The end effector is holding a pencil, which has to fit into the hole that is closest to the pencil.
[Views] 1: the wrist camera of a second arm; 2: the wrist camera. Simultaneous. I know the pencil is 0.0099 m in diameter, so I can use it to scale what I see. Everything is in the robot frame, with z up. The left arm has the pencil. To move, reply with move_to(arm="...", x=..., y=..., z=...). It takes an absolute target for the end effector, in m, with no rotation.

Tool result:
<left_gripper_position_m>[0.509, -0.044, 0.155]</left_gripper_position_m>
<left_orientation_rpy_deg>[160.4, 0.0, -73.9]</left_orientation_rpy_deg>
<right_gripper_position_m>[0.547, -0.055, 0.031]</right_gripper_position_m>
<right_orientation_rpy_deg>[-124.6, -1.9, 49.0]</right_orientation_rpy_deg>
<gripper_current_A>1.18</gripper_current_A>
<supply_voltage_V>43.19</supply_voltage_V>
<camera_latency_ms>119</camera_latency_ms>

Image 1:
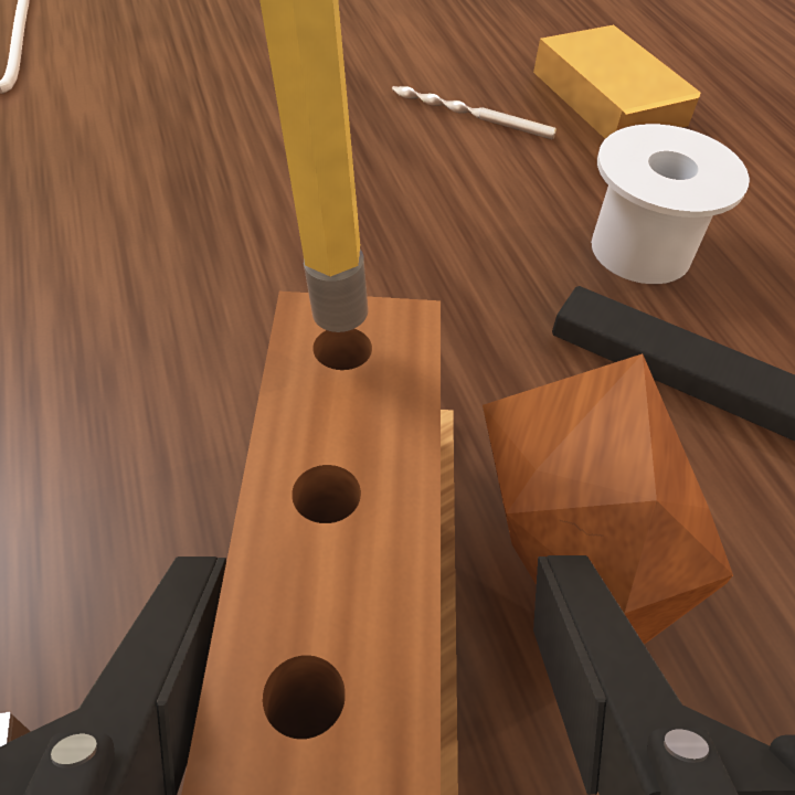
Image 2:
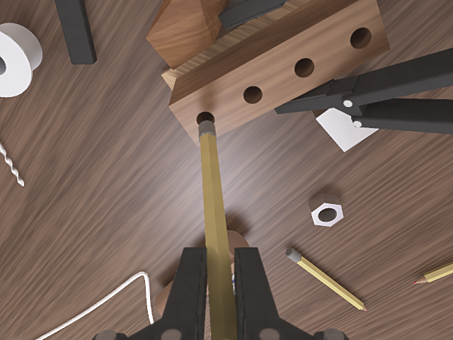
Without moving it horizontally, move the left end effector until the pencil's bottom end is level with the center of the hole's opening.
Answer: move_to(arm="left", x=0.509, y=-0.044, z=0.145)

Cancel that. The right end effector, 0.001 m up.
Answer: move_to(arm="right", x=0.547, y=-0.055, z=0.032)
